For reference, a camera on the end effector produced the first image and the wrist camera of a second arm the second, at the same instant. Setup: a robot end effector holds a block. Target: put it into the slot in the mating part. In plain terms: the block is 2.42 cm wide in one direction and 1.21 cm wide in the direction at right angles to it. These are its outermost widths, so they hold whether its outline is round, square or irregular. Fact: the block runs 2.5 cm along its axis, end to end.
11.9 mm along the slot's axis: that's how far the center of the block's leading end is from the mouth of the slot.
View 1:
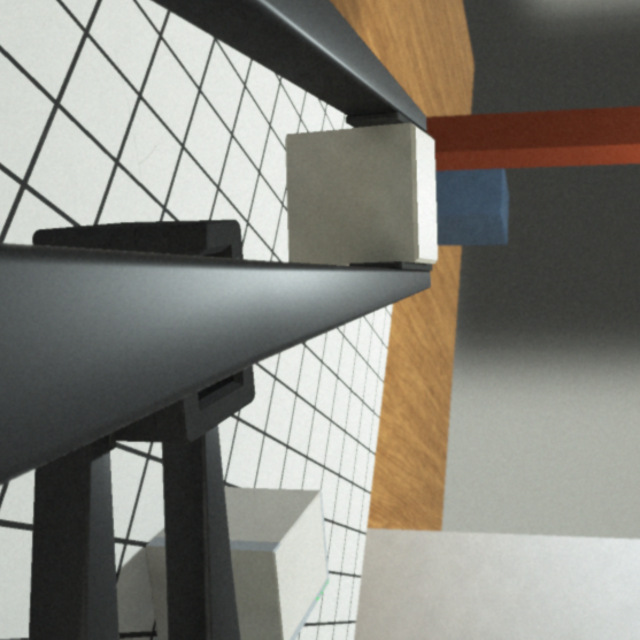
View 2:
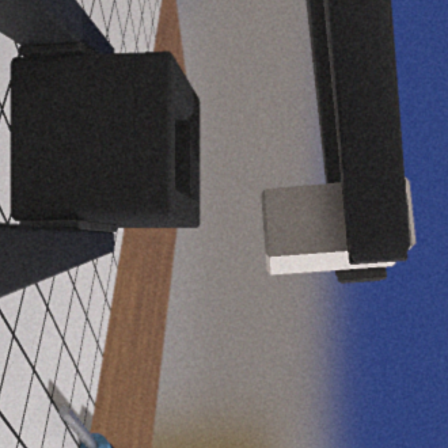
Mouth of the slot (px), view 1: (216, 324)
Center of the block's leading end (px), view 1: (301, 204)
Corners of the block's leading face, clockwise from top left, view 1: (285, 138), (312, 150), (315, 264), (288, 262)
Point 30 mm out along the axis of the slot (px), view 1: (376, 324)
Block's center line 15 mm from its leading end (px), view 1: (373, 199)
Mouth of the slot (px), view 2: (187, 150)
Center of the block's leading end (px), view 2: (264, 235)
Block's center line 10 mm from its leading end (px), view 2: (317, 231)
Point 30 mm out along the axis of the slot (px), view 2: (373, 146)
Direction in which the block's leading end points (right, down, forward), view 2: [-0.99, 0.08, 0.12]
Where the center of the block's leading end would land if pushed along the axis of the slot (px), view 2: (201, 235)
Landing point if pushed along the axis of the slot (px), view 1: (243, 206)

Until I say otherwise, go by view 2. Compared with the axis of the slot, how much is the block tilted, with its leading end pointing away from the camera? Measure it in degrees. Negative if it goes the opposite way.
-2

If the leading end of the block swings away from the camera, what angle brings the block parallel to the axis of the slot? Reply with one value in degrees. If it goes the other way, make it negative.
+2

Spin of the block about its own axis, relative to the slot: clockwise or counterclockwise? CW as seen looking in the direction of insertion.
Clockwise

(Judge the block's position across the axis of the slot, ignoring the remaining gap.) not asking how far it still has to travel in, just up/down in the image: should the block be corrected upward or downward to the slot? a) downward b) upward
b

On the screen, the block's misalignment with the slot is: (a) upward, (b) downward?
(b) downward

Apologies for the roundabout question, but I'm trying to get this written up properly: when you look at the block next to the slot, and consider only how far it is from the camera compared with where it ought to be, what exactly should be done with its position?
Move it closer to the camera

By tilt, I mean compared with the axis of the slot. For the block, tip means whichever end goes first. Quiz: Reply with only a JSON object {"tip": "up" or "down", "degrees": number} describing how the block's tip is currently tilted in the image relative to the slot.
{"tip": "down", "degrees": 4}
